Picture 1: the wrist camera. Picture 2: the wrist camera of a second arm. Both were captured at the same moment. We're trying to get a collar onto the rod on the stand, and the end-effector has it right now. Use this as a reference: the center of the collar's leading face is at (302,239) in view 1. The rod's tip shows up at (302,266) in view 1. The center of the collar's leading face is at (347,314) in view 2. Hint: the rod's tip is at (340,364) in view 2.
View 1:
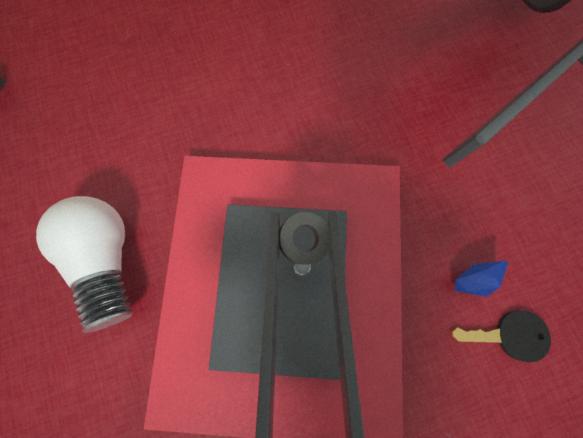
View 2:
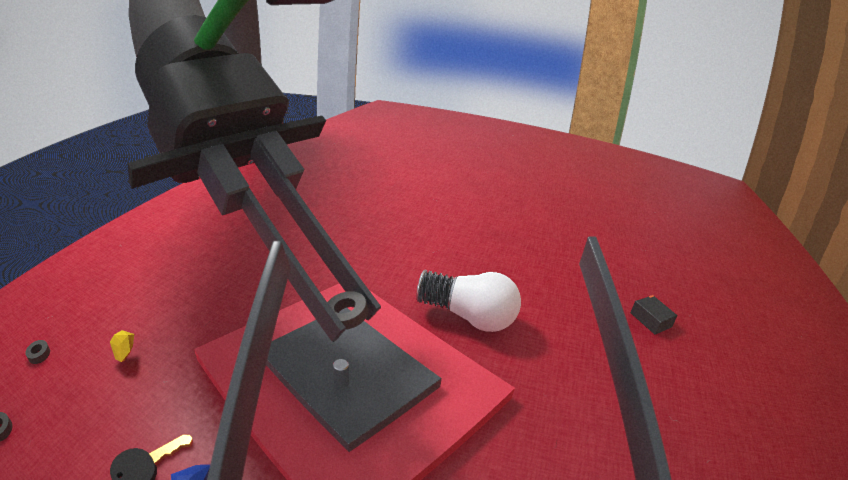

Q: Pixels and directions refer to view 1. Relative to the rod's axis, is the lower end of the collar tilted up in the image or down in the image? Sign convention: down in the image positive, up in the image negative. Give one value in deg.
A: -7
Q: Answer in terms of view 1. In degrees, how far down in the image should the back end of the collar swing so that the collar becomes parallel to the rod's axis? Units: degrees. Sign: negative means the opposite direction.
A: -7
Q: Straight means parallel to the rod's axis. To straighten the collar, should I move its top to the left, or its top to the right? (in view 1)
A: Top to the left
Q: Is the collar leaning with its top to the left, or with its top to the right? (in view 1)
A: Top to the right
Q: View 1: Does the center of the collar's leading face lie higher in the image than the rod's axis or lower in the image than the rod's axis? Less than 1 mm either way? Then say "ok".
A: higher
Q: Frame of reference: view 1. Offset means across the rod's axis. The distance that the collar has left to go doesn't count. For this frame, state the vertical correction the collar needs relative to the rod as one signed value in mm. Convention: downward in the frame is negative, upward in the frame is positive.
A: -7 mm
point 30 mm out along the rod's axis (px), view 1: (302,258)
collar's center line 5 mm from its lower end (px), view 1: (305,238)
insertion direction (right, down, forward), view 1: [0.03, 0.24, 0.97]
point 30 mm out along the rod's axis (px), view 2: (338,322)
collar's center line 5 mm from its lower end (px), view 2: (345,307)
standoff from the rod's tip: 39 mm
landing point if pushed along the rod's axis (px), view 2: (349,370)
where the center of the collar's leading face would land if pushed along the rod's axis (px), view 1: (302,252)
